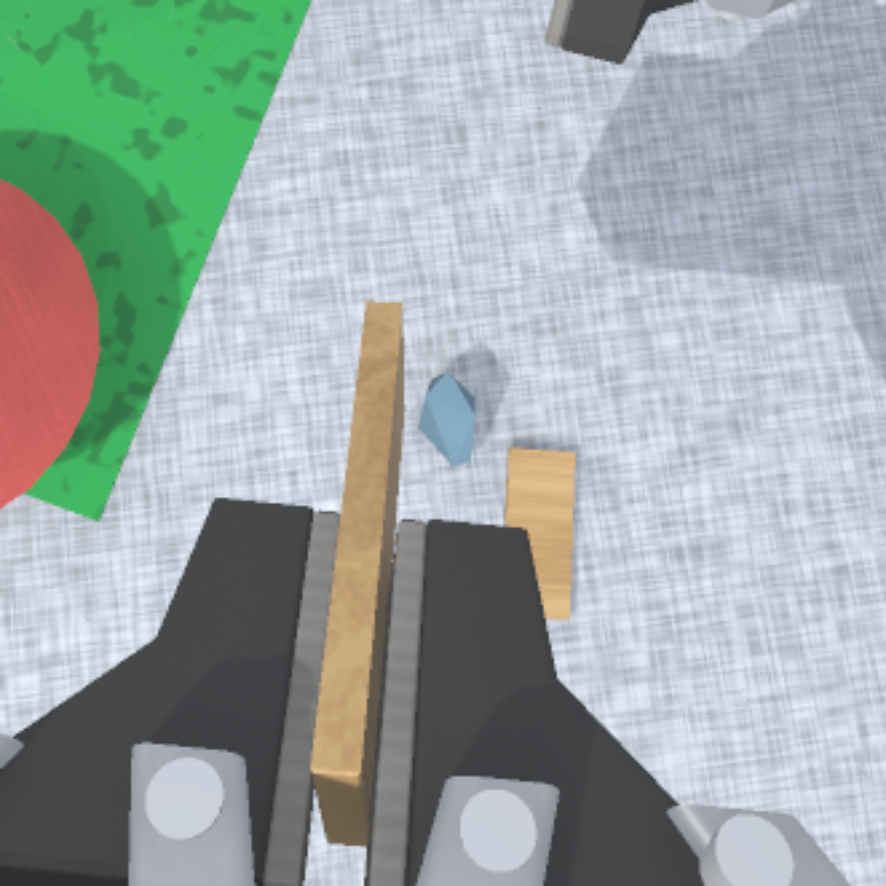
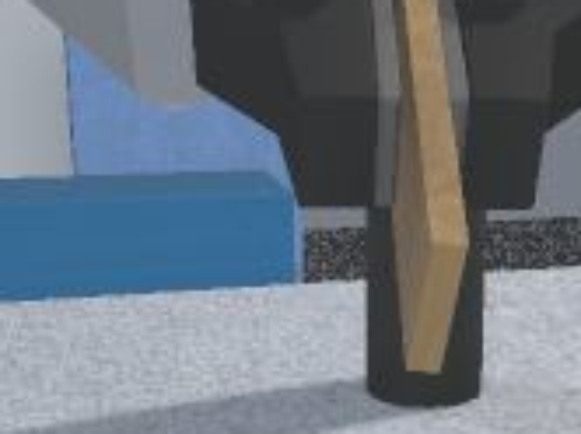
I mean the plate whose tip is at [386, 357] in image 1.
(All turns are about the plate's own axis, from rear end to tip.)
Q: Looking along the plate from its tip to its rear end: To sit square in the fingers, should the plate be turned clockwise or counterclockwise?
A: Counterclockwise
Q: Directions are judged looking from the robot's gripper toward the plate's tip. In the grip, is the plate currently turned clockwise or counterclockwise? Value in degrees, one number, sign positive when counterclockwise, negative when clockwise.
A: 5
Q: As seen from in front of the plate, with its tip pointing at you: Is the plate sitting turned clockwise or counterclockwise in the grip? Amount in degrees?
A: Clockwise, 5°
